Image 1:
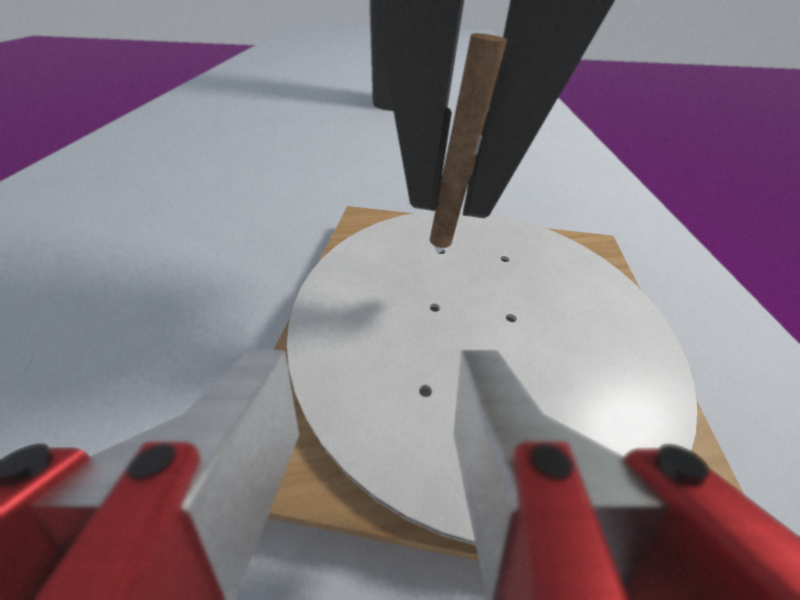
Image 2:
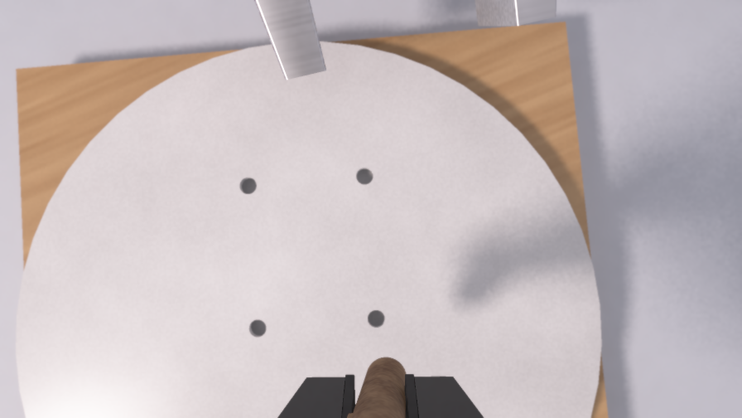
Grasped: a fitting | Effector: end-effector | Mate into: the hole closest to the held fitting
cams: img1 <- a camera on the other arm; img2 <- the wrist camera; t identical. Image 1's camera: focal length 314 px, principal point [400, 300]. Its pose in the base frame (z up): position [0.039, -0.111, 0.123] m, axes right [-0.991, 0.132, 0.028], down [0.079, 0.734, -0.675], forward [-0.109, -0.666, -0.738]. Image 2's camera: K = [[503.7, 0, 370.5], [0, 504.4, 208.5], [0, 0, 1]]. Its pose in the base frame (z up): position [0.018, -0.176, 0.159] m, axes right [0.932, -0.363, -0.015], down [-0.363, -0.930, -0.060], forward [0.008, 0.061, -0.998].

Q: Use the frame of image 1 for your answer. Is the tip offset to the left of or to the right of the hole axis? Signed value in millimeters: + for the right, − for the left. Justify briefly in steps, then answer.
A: Tip at [438, 251], hole at [434, 307]
Gap along the axis ≈ 24.0 mm
Pushed straight in, it lands at [431, 293]
Its miss has a component of 5.0 px to the left
Scale that way ≈ 2.33 px/mm
Offset = 5.0 / 2.33 = 2.1 mm
So: -2.1
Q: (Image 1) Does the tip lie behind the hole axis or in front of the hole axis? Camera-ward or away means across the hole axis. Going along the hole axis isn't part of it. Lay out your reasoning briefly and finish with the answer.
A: Tip at [438, 251], hole at [434, 307]
Gap along the axis ≈ 24.0 mm
Pushed straight in, it lands at [431, 293]
Its miss has a component of 13.1 px away from the viewer
Scale that way ≈ 1.69 px/mm
Offset = 13.1 / 1.69 = 7.8 mm
So: Behind
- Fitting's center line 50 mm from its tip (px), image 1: [472, 104]
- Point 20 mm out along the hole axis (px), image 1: [440, 272]
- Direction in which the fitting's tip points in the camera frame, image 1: [-0.09, 0.66, 0.74]
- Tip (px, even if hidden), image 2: [387, 371]
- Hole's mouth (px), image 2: [376, 318]
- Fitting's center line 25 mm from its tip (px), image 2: [380, 411]
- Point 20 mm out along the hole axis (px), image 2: [375, 332]
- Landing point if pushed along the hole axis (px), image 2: [385, 347]
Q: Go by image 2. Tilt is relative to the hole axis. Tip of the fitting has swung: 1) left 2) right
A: 2
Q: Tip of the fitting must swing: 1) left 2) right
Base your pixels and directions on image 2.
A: 1
